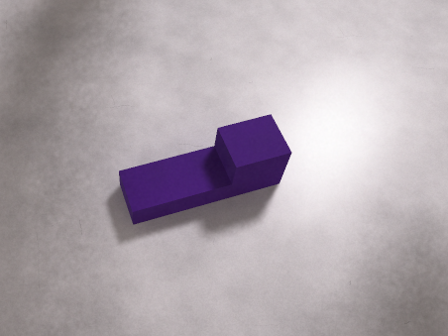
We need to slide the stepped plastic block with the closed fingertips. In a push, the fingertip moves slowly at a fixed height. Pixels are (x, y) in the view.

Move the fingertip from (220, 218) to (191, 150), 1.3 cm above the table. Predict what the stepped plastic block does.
It slides, and turns clockwise by about 50° (seen from above).
